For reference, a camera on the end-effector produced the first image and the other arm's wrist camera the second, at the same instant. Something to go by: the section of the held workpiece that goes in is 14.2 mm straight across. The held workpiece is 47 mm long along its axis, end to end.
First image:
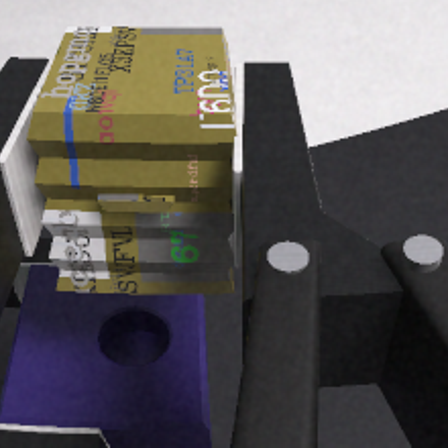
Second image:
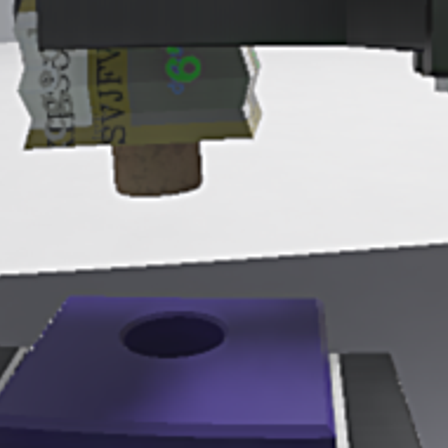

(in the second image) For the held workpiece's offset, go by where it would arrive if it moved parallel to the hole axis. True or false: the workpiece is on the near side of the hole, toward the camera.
False
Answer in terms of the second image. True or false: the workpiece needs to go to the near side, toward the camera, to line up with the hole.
True
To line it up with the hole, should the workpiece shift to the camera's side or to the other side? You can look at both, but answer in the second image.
the camera's side
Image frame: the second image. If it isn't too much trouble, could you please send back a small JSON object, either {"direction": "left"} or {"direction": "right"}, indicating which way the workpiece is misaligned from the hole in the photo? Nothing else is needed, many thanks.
{"direction": "left"}
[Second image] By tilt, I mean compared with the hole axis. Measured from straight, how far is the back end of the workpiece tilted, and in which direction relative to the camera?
2.4°, away from the camera
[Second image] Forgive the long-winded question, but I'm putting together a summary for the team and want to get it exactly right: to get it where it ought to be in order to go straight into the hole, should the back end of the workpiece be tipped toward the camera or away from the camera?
Toward
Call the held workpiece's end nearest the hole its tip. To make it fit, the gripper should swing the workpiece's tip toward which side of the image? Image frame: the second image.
Left
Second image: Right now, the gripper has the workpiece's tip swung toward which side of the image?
Right
